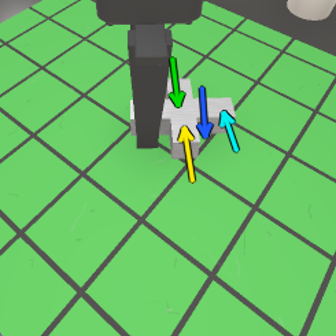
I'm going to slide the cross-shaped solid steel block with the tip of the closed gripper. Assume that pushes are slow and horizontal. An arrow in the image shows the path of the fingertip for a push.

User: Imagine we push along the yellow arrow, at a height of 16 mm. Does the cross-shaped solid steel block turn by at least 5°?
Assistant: No.
